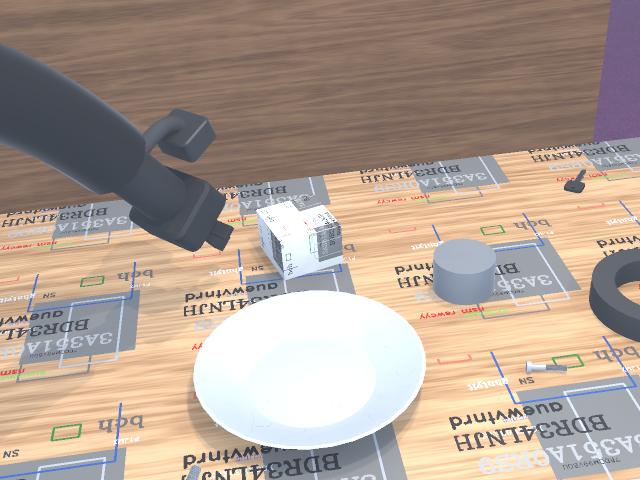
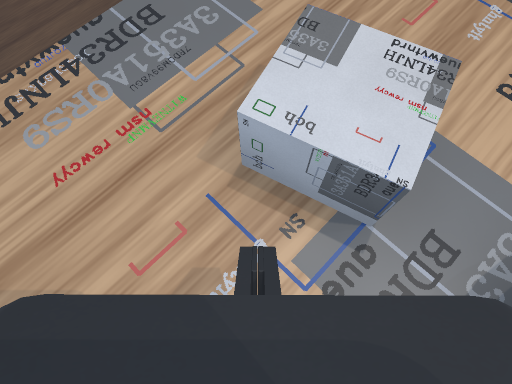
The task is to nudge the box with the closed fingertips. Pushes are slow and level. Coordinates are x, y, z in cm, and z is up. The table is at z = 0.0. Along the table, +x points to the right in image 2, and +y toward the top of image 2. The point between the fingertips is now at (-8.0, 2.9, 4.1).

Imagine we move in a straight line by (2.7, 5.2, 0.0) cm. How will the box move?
It slides along with almost no turn.

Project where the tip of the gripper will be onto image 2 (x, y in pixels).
(326, 133)

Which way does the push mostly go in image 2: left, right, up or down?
up

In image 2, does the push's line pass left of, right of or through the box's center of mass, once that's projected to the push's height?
Through it
